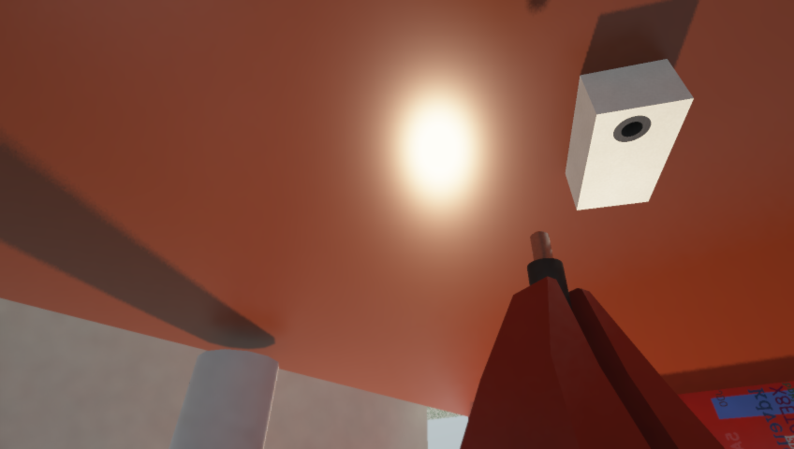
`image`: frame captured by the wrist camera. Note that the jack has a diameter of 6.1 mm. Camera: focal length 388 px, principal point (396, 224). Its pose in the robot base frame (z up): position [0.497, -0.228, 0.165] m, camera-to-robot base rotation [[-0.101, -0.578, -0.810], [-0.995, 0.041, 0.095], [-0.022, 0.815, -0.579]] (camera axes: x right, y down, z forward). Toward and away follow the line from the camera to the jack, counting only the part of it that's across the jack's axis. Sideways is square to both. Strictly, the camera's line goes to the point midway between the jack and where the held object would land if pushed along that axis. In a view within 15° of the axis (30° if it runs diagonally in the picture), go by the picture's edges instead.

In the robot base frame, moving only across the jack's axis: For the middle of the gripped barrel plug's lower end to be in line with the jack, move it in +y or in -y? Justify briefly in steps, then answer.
Move right ≈ 33.8 mm, along [0.44, -0.90, 0.00]
Move away from the camera ≈ -0.6 mm, along [-0.90, -0.44, 0.00]
y: 33.8 × -0.9 + -0.6 × -0.44 = -30.2 mm
So: -y
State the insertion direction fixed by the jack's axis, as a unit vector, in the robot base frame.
[0.00, 0.00, -1.00]
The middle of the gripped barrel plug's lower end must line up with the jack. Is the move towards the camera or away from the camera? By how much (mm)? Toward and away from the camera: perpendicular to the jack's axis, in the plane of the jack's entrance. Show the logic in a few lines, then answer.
Tip at (539, 234), jack at (631, 129)
Gap along the axis ≈ 27.5 mm
Pushed straight in, it lands at (524, 169)
Its miss has a component of 1.1 px away from the camera
Scale that way ≈ 2.02 px/mm
Offset = 1.1 / 2.02 = 0.5 mm
So: 0.5 mm towards
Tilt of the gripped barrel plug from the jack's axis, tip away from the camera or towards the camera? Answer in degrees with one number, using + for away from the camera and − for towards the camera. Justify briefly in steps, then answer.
Tip at (539, 234)
10 mm back along its center line: (544, 263)
If it were straight, that would be at (545, 262)
The difference has a component of 0.2 px away from the camera
At about 1.74 px/mm, that's 0.2 / 1.74 = 0.1 mm
Its rear end leans asin(0.1 / 10) = 1° that way, so its tip points towards the camera
So: -1
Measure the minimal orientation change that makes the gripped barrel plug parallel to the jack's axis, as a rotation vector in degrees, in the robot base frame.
[2, 2, 0]
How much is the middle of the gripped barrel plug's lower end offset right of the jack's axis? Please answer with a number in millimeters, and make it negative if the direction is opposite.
-33.8
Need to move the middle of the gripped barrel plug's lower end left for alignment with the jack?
No
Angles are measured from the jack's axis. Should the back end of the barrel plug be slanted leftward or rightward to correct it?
It should be slanted rightward.
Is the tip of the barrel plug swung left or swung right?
It's swung right.
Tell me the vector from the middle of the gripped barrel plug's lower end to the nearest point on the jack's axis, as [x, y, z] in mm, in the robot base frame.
[15.5, -30.1, 0.0]
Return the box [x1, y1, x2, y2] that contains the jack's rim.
[621, 121, 642, 136]
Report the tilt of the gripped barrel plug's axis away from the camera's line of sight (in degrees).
59
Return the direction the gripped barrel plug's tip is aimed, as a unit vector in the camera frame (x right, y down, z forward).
[0.05, -0.83, 0.55]
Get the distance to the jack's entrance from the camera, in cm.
14.3 cm
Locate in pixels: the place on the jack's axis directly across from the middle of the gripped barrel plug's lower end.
(665, 197)
